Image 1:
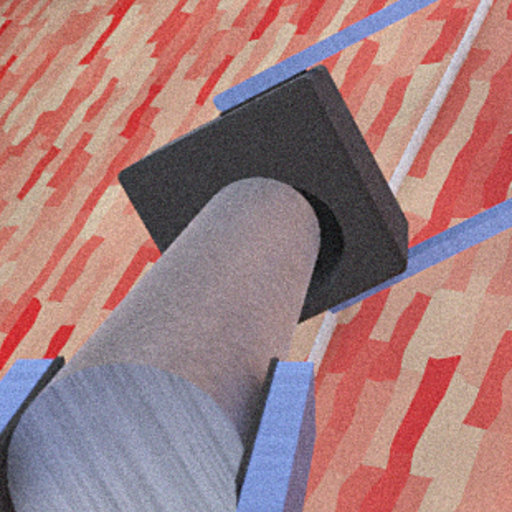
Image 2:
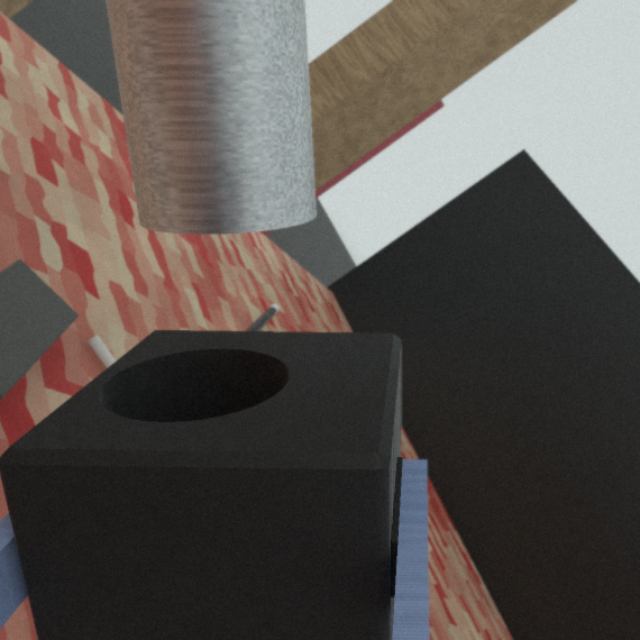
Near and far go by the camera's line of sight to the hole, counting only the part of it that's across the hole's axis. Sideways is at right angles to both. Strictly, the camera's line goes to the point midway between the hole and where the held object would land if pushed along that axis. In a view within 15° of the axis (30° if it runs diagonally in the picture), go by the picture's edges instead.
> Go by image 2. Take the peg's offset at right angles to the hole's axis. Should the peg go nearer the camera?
No
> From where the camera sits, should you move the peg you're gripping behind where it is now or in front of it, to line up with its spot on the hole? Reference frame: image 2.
Behind
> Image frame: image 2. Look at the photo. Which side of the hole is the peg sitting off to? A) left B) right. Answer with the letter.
B
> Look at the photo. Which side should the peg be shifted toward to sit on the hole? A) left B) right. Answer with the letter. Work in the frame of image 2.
A
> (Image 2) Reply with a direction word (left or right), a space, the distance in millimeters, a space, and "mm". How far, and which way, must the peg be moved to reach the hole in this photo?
left 7.5 mm
